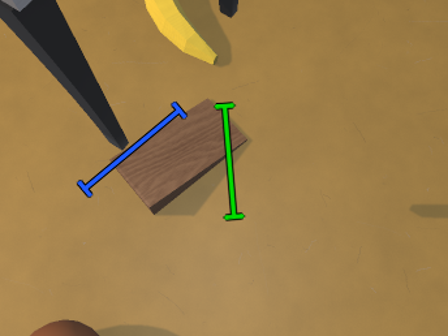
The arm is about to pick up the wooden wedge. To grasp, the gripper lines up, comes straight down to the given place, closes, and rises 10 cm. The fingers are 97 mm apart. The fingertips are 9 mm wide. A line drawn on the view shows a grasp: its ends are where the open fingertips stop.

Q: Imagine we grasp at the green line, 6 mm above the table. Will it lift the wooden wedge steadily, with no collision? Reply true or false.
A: false
